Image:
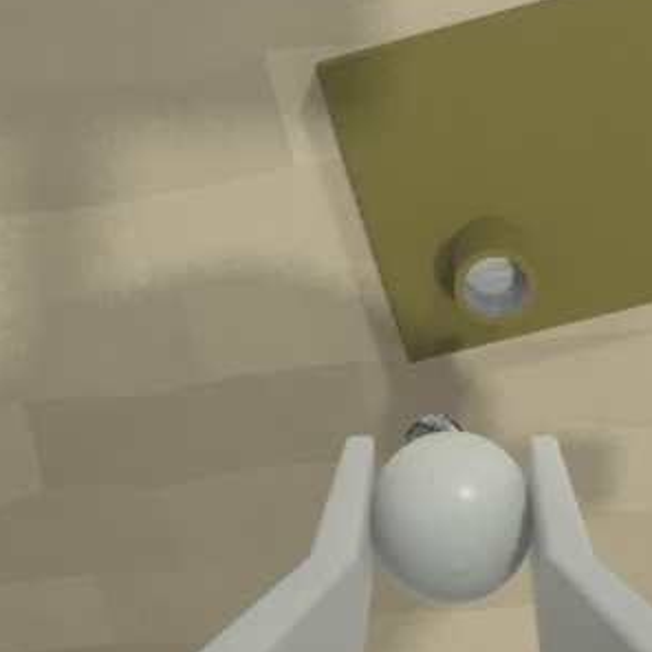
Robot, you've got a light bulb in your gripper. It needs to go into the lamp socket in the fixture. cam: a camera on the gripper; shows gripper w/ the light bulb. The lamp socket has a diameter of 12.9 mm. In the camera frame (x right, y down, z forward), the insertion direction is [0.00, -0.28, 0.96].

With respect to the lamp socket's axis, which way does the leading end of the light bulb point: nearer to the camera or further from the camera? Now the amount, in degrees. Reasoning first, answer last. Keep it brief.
If it were straight, the light bulb would be seen about 32° from end-on
It's seen about 24° from end-on
Its rear end leans 32 - 24 = 8° nearer to the camera, so its leading end points further from the camera
So: Further, 8°

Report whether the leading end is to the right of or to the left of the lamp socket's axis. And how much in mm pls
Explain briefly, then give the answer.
Leading end at (433, 444), lamp socket at (495, 287)
Gap along the axis ≈ 26.1 mm
Pushed straight in, it lands at (435, 375)
Its miss has a component of 63.1 px to the left
Scale that way ≈ 4.95 px/mm
Offset = 63.1 / 4.95 = 12.7 mm
So: Left, 12.7 mm

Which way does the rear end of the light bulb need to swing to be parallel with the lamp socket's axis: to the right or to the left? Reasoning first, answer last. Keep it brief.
Leading end at (433, 444)
30 mm back along its center line: (454, 526)
If it were straight, that would be at (429, 553)
The difference has a component of 25.6 px to the right
At about 6.74 px/mm, that's 25.6 / 6.74 = 3.8 mm
Its rear end leans asin(3.8 / 30) = 7° that way, so its leading end points to the left
So: Left

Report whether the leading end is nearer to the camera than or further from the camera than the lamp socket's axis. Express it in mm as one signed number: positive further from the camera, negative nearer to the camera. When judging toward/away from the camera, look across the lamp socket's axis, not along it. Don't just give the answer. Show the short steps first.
Leading end at (433, 444), lamp socket at (495, 287)
Gap along the axis ≈ 26.1 mm
Pushed straight in, it lands at (435, 375)
Its miss has a component of 86.0 px further from the camera
Scale that way ≈ 4.53 px/mm
Offset = 86.0 / 4.53 = 19.0 mm
So: 19.0

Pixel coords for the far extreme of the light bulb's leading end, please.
(435, 474)

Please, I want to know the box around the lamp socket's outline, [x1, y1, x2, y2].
[463, 257, 527, 316]

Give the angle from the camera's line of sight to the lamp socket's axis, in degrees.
23°

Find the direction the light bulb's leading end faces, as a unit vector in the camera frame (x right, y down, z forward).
[-0.12, -0.14, 0.98]

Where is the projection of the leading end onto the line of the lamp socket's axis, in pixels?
(502, 345)
